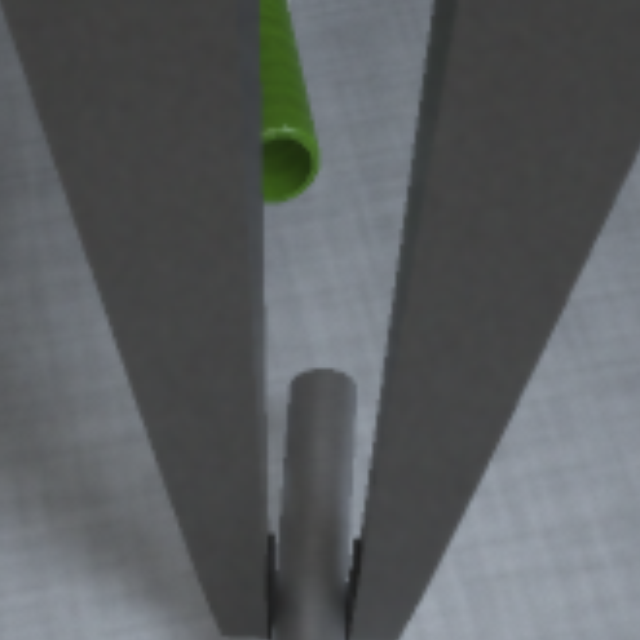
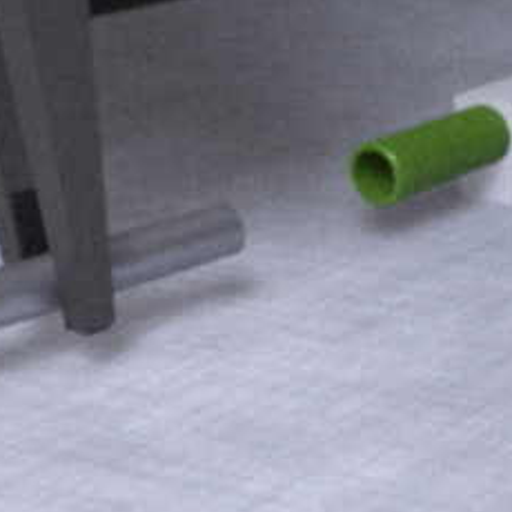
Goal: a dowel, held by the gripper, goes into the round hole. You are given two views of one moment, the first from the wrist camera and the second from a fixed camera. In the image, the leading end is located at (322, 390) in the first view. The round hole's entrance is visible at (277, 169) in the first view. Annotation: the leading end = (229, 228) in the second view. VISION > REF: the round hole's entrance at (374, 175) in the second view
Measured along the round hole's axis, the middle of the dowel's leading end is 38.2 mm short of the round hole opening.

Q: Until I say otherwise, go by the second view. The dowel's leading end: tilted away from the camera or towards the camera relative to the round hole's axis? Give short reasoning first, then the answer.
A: If it were straight, the dowel would be seen about 48° from end-on
It's seen about 60° from end-on
Its back end leans 60 - 48 = 12° away from the camera, so its leading end points towards the camera
So: Towards
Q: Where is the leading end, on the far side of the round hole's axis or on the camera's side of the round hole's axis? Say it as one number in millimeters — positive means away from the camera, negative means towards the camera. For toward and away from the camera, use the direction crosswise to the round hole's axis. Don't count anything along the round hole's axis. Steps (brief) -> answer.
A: The second view: leading end at (229, 228), round hole at (374, 175)
The first view: leading end at (322, 390), round hole at (277, 169)
Let g be the gap along the axis, d the offset away from the second view's camera, and s the offset downward in the second view
s ≈ -0.1 mm
In the second view it looks 25.7 mm out along the axis: 0.68 g + 0.74 d = 25.7
In the first view it looks 0.2 mm across the axis (right is positive): -0.97 d + 0.23 s = 0.2
Solving: g = 38.0 mm, d = -0.2 mm
So: -0.2
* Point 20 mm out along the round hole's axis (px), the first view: (299, 280)
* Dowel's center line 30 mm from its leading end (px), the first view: (310, 599)
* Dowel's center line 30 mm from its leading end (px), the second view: (63, 278)
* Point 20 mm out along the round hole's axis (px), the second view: (301, 202)
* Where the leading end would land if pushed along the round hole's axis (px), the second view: (374, 174)
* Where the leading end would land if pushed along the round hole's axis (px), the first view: (279, 168)
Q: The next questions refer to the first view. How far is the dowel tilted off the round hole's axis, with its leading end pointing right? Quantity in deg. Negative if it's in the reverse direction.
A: 12
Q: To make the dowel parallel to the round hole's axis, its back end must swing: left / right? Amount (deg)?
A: Right, 12°
